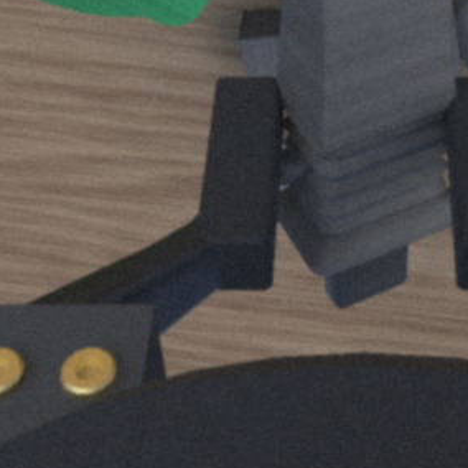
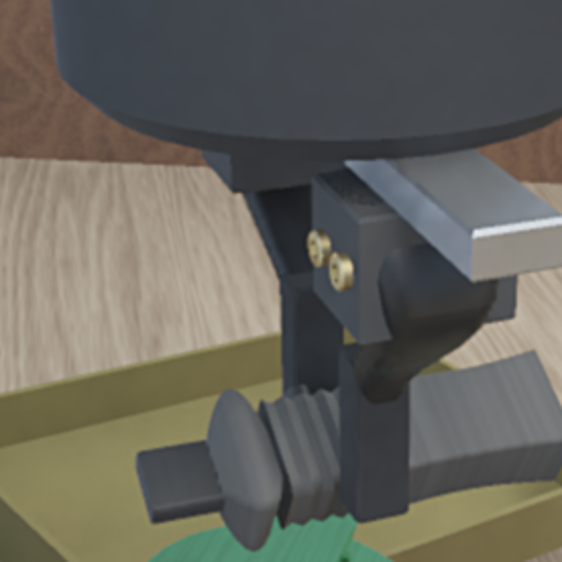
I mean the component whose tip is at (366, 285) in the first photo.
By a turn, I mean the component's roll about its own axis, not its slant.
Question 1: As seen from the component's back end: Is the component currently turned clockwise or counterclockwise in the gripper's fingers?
Counterclockwise
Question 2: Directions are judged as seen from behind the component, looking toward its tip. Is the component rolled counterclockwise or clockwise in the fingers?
Counterclockwise
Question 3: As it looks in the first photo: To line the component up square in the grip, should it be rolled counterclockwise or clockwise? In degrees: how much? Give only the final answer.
Clockwise, 28°
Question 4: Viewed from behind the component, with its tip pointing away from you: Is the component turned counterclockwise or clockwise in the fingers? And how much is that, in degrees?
Counterclockwise, 28°
